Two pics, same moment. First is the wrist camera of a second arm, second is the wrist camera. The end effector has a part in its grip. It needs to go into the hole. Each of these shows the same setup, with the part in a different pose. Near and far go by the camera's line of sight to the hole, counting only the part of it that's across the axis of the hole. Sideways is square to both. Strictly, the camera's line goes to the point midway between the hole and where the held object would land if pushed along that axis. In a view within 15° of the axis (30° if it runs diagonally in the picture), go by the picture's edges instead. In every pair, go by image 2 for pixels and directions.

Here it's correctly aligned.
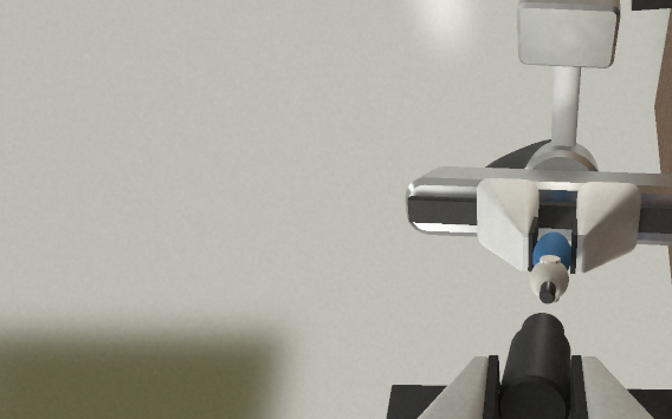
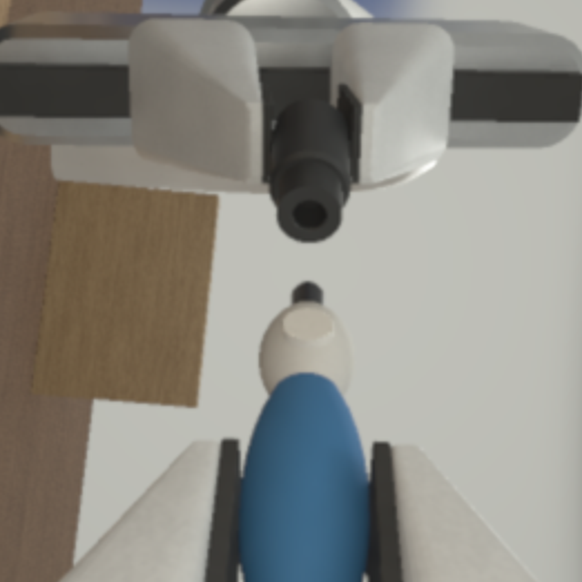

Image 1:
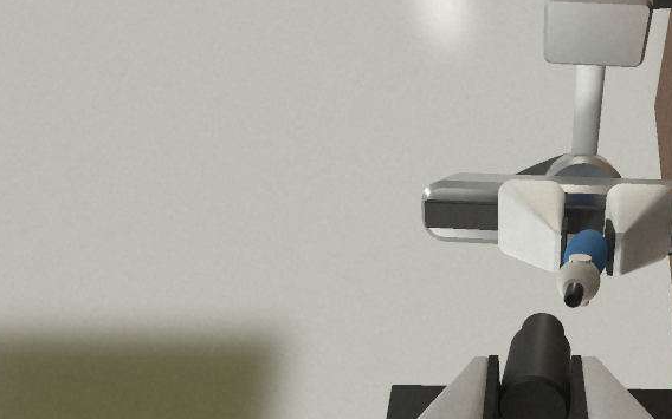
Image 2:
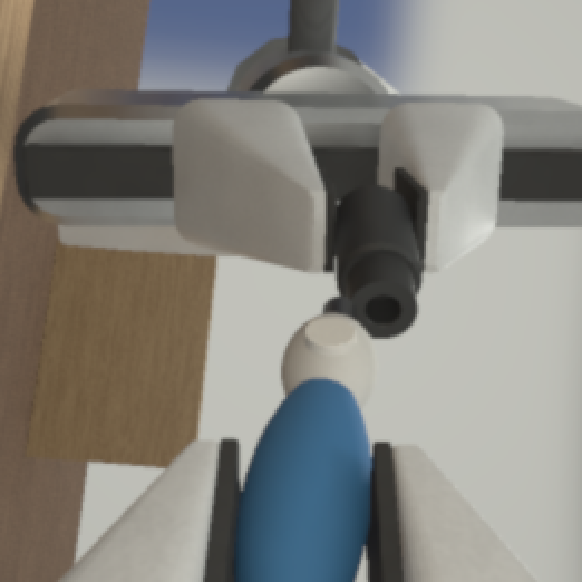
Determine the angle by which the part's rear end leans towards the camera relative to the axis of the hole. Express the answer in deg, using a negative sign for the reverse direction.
1
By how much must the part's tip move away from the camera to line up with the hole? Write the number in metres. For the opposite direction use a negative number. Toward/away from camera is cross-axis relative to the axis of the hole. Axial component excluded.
0.0059
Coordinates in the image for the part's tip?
(340, 306)
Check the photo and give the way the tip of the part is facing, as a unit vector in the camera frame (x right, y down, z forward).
[0.12, -0.51, 0.85]

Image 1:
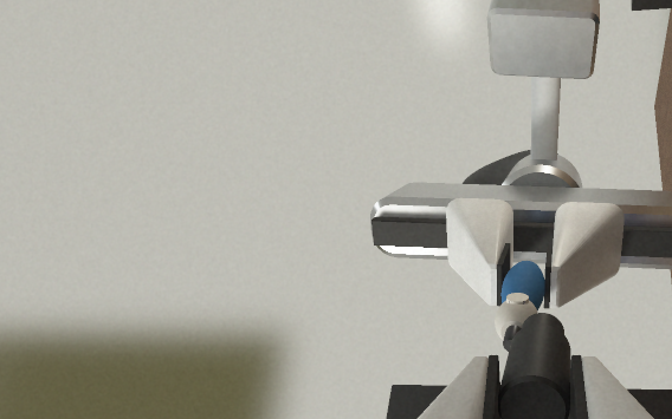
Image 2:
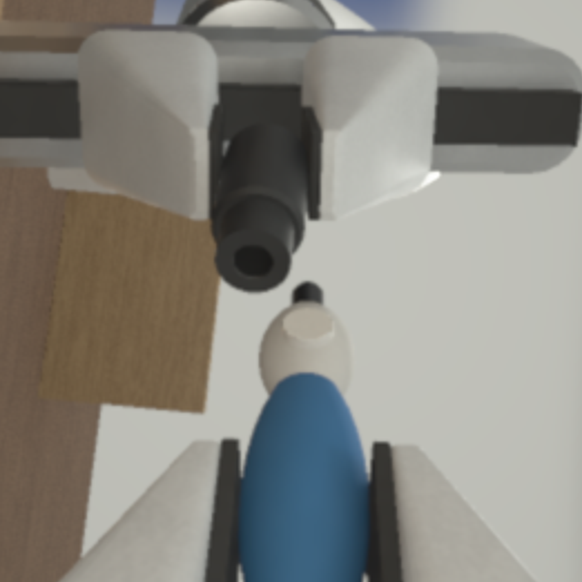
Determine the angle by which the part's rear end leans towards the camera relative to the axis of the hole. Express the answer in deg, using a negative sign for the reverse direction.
0
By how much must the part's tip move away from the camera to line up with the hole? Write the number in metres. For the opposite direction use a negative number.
-0.0038
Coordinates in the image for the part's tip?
(308, 291)
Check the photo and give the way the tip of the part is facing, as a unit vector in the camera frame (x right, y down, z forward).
[0.00, -0.57, 0.82]

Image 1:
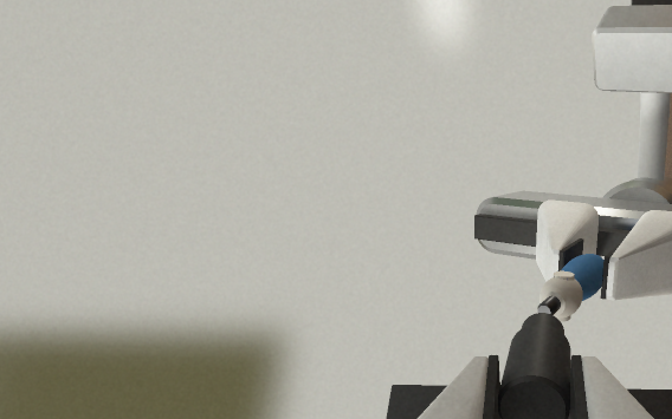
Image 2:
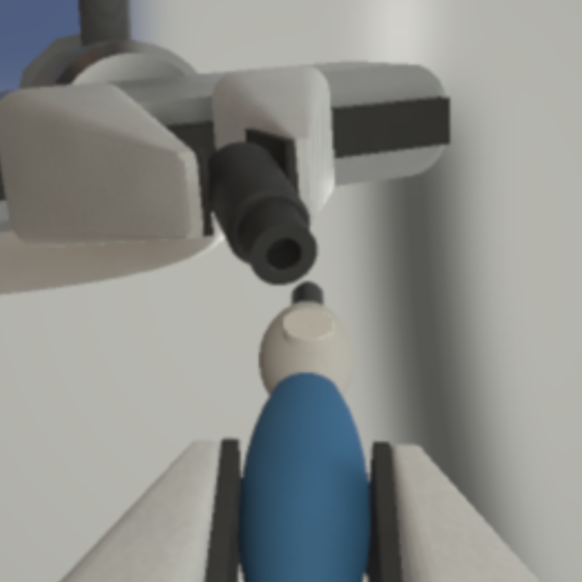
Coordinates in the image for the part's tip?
(308, 291)
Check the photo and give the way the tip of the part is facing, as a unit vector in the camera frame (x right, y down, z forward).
[0.00, -0.57, 0.82]

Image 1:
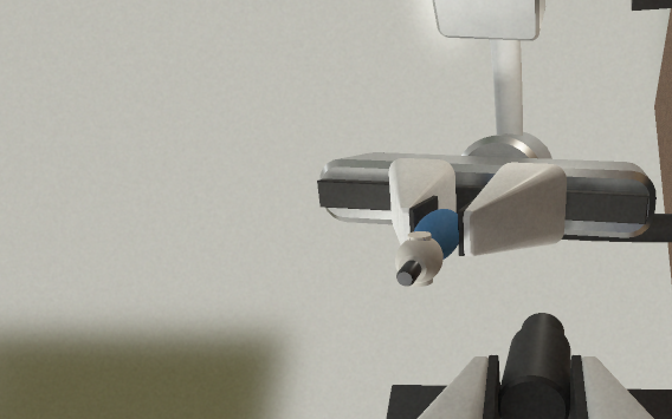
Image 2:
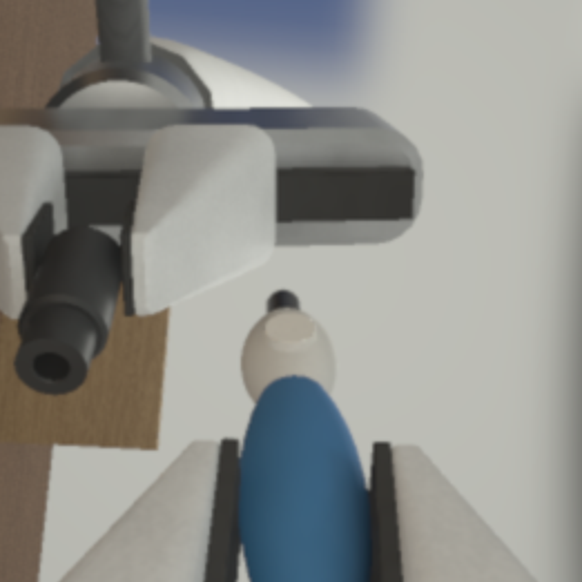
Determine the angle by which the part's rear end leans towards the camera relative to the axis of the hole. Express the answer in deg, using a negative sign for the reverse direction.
1
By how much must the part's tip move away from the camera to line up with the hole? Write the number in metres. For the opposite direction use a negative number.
0.0172
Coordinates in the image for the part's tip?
(282, 299)
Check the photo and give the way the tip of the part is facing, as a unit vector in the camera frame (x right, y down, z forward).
[-0.09, -0.54, 0.84]

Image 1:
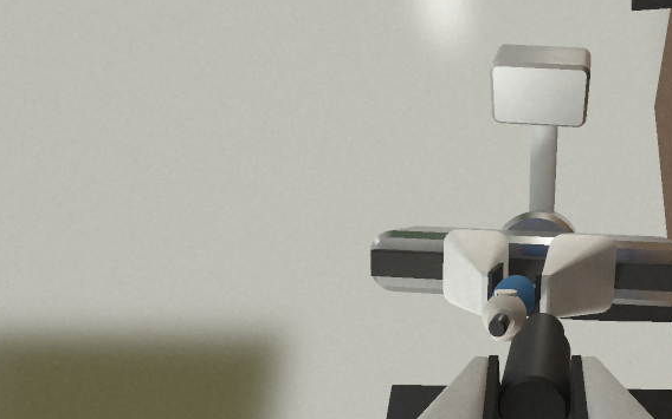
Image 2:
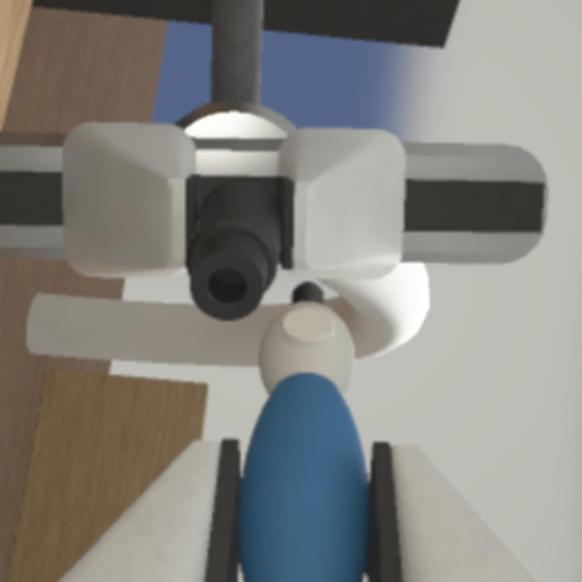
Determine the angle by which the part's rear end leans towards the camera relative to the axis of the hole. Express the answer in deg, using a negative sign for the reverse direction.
-12
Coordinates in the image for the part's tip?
(308, 291)
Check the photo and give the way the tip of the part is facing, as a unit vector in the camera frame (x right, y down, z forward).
[0.00, -0.57, 0.82]
